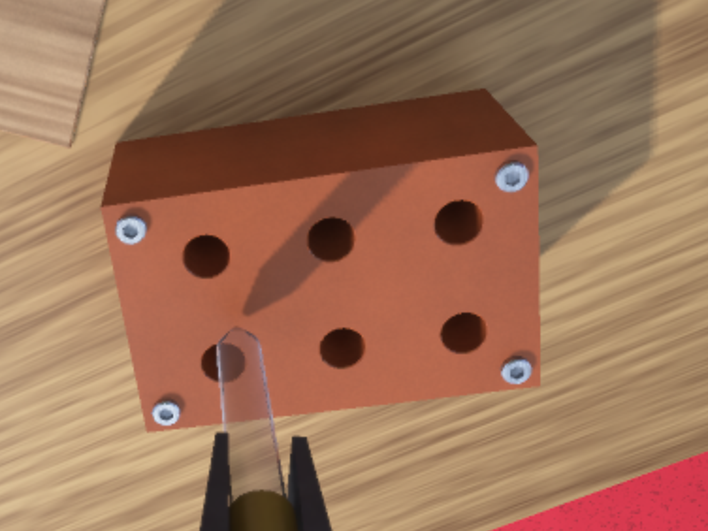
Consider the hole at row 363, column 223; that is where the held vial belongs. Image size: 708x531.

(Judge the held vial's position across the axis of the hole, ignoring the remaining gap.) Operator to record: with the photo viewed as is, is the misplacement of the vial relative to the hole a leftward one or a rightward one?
Rightward
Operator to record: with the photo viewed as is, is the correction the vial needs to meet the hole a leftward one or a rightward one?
Leftward
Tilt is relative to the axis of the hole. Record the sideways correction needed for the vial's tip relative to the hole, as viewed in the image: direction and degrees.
Right, 1.8°
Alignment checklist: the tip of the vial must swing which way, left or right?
right
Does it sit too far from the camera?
No.
